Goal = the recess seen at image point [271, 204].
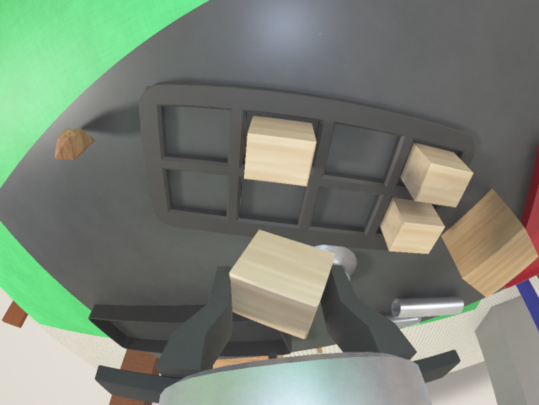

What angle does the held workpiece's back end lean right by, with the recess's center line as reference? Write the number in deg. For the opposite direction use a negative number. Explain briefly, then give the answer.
Leading end at (293, 261)
20 mm back along its center line: (277, 294)
If it were straight, that would be at (293, 299)
The difference has a component of 16.7 px left
At about 2.52 px/mm, that's 16.7 / 2.52 = 6.6 mm
Its back end leans asin(6.6 / 20) = 19° that way, so its leading end points right
So: -19
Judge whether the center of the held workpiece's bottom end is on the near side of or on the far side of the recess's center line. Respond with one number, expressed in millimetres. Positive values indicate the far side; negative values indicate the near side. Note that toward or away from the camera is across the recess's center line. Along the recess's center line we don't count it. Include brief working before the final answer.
Leading end at (293, 261), recess at (271, 204)
Gap along the axis ≈ 61.7 mm
Pushed straight in, it lands at (291, 185)
Its miss has a component of 19.1 px to the near side
Scale that way ≈ 1.29 px/mm
Offset = 19.1 / 1.29 = 14.8 mm
So: -14.8
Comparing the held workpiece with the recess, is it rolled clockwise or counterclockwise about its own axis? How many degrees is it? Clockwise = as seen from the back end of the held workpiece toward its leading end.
Counterclockwise, 3°
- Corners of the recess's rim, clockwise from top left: (241, 178), (307, 186), (297, 226), (238, 219)
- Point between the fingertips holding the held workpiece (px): (279, 285)
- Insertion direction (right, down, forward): [0.06, -0.60, 0.80]
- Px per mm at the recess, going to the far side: 1.2
